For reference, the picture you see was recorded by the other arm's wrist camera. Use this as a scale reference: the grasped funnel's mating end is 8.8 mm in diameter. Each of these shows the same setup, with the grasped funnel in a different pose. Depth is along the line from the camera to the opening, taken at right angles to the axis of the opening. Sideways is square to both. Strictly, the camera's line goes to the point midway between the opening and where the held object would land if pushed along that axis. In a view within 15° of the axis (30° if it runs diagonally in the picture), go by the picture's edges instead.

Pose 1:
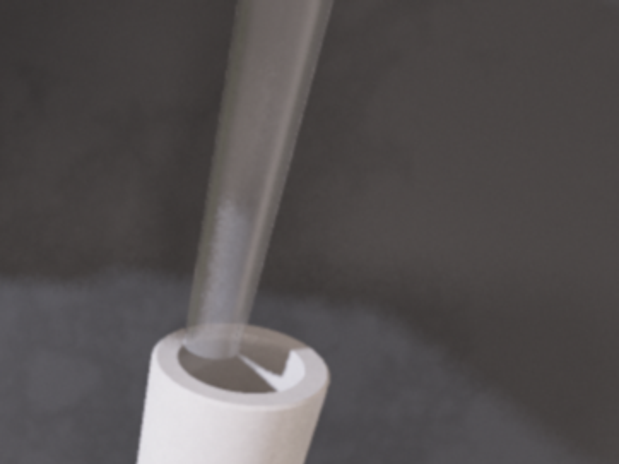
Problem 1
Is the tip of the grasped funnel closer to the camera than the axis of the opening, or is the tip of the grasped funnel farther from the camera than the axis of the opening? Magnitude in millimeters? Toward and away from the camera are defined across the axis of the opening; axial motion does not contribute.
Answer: farther, 2.7 mm
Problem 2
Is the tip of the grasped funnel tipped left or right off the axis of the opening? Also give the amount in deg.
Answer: left, 1°
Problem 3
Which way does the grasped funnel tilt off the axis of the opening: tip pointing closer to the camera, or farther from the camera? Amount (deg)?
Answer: 0°

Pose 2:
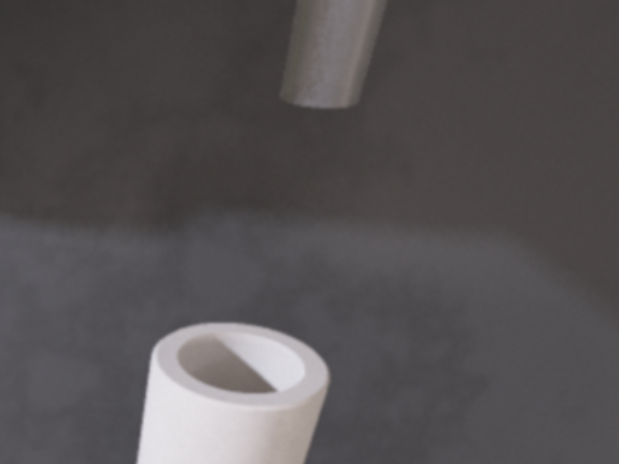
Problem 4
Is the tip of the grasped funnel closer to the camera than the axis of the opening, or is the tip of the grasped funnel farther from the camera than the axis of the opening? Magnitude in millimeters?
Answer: closer, 0.9 mm
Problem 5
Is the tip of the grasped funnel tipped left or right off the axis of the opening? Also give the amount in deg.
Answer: 0°
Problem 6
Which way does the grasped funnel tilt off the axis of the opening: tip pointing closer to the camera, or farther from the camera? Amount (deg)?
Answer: 0°

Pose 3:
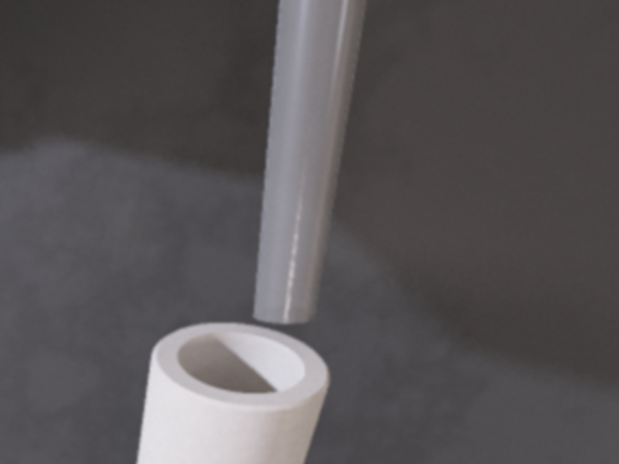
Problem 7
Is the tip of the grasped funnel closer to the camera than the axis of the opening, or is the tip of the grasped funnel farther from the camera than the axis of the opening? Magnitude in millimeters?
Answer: farther, 5.6 mm
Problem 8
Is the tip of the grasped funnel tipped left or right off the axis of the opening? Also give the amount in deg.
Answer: right, 7°
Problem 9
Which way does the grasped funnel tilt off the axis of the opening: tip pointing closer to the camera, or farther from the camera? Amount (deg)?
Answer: closer, 12°

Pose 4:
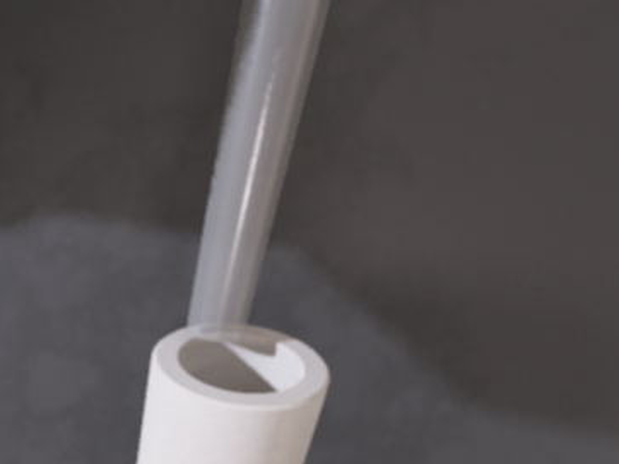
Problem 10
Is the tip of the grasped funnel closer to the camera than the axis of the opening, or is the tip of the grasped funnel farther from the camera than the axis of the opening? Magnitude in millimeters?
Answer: farther, 5.1 mm
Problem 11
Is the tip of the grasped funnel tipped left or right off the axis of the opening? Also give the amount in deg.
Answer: left, 1°
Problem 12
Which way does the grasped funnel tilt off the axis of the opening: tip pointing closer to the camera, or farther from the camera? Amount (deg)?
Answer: closer, 9°

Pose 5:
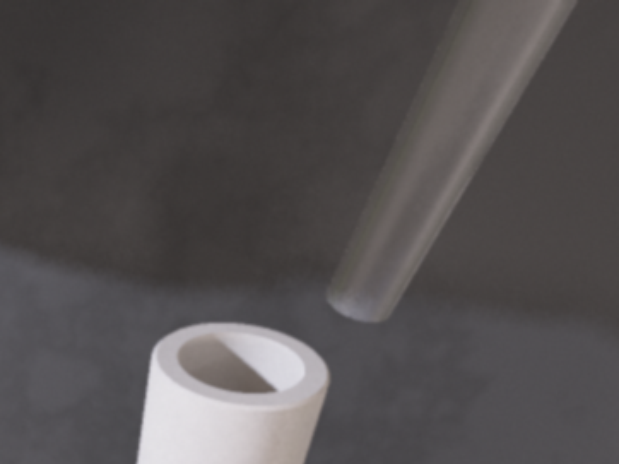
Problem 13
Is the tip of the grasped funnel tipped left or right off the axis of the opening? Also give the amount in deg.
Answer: left, 9°
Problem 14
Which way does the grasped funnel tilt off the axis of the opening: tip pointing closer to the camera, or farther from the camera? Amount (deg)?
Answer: farther, 4°

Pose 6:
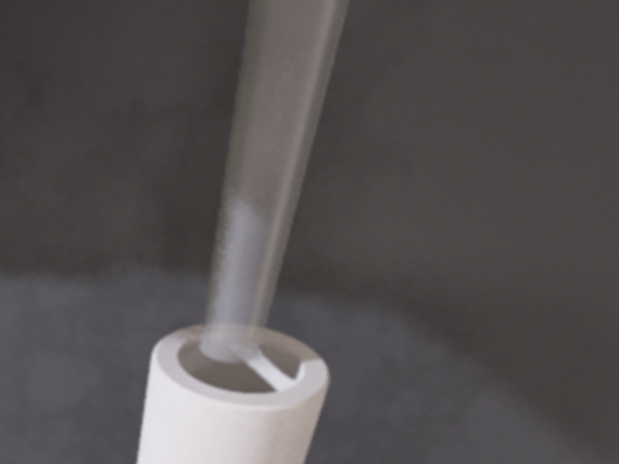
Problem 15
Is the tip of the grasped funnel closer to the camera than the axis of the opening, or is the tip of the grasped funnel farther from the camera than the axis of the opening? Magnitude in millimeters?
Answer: farther, 0.5 mm
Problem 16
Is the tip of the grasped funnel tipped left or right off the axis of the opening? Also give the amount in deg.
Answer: 0°
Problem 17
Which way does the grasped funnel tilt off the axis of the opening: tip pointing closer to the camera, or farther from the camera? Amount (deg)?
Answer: 0°

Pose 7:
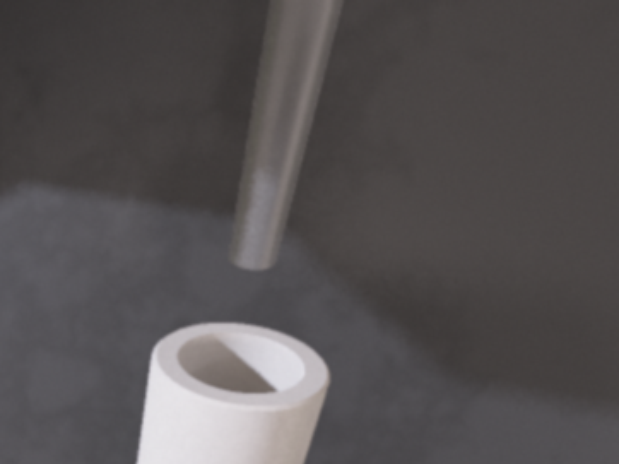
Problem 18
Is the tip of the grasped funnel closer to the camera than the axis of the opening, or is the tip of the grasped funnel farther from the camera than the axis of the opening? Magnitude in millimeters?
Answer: farther, 30.8 mm
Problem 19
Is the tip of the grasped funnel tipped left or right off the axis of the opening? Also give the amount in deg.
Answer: 0°
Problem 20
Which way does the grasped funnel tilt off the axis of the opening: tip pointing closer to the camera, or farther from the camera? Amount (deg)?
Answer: farther, 4°

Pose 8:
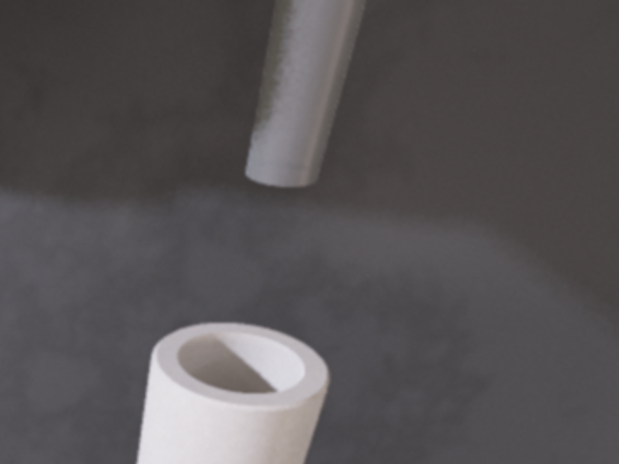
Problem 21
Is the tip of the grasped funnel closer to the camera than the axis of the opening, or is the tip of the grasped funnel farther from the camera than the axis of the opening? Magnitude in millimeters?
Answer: 0.0 mm
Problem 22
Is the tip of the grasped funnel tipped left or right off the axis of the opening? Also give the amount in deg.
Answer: 0°
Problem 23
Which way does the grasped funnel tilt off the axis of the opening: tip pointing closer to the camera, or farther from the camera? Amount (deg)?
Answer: 0°
